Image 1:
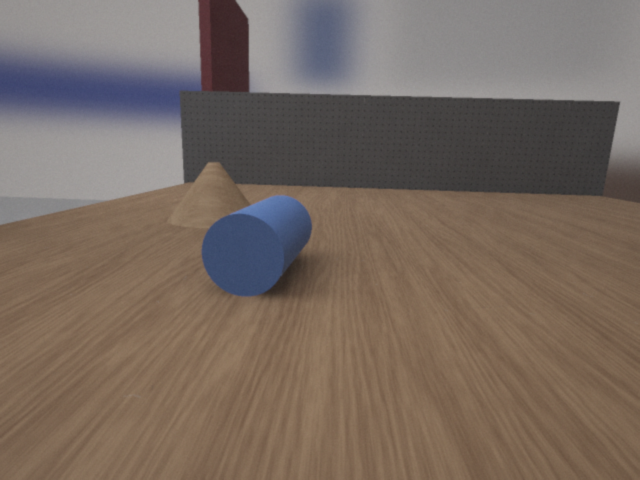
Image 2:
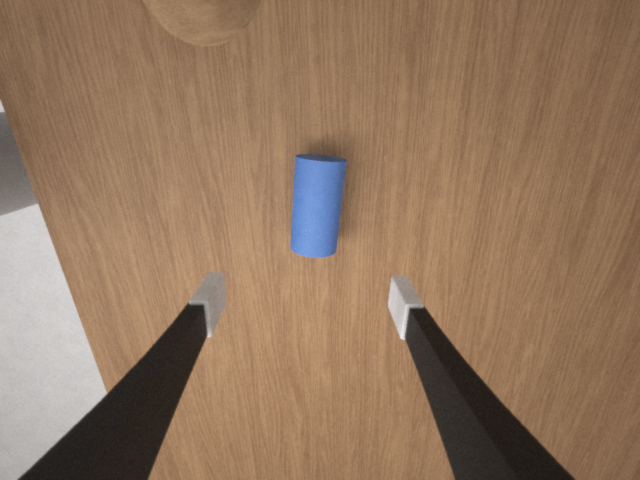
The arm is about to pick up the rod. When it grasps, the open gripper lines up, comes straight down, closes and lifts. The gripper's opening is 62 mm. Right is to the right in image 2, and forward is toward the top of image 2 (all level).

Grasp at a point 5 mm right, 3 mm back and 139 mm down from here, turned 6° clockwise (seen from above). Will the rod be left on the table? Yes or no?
No
